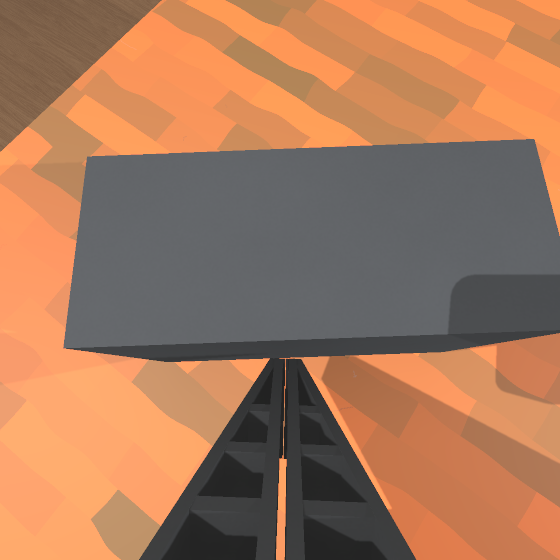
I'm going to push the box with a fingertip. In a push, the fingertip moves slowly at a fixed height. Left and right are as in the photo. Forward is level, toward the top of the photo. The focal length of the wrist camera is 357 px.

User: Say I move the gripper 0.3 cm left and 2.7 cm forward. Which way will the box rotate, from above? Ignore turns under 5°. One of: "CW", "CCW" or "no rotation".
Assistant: CW

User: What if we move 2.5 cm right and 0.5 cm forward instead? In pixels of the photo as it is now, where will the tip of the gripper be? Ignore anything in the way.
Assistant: (356, 357)

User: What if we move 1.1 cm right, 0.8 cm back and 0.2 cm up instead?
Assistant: (318, 396)
